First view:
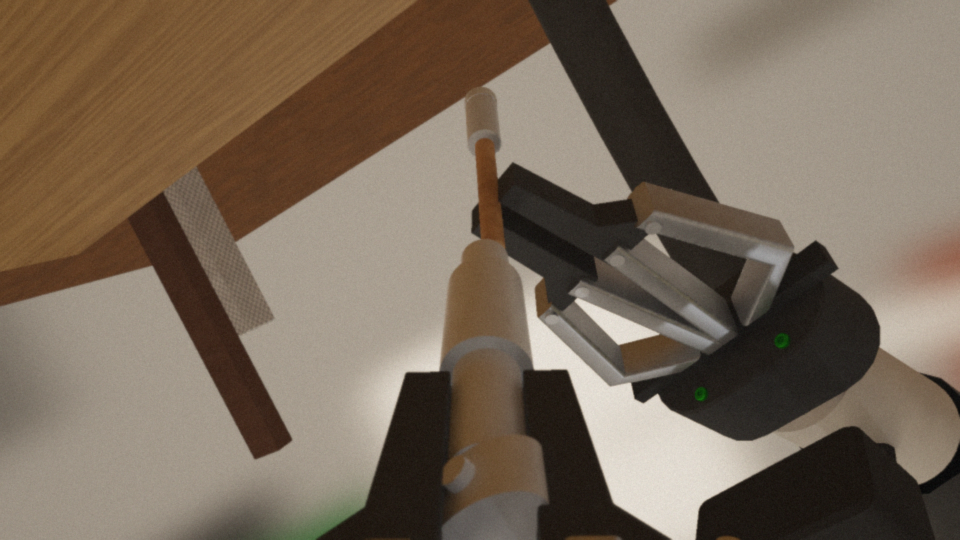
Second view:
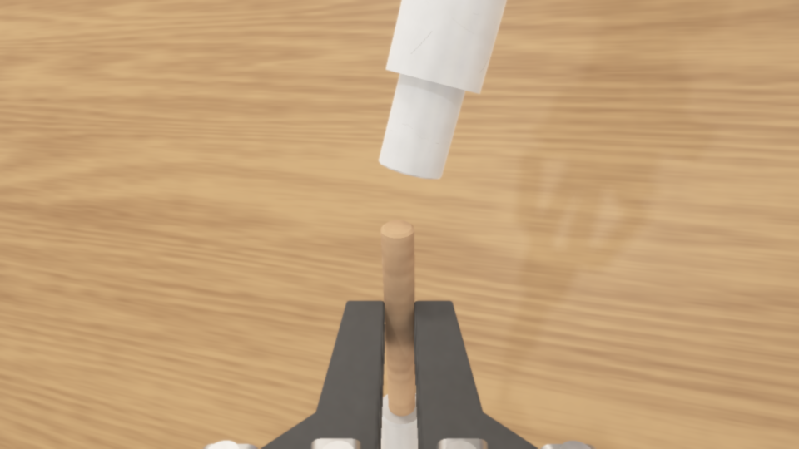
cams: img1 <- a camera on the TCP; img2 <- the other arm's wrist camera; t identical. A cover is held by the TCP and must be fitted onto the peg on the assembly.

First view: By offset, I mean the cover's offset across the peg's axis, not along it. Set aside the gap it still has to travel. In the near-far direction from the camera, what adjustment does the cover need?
Move it farther from the camera.
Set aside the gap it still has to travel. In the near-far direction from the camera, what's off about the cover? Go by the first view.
It's too near the camera.
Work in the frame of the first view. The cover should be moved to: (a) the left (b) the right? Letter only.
b
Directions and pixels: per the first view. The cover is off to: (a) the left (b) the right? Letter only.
a
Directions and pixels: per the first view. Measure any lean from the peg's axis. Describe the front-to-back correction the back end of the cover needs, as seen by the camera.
Leaning away from the camera
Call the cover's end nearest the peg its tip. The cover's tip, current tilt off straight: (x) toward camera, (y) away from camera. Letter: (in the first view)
y
